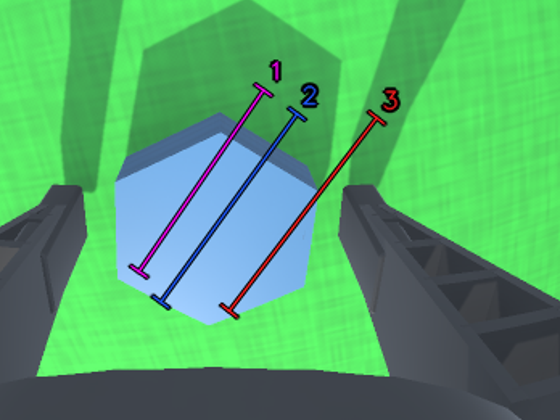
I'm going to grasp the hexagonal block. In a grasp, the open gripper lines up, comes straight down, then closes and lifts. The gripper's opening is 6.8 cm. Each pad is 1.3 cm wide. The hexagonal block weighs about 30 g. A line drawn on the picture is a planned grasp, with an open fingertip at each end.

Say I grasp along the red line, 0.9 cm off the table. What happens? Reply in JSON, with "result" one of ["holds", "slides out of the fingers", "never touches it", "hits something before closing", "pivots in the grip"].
{"result": "hits something before closing"}
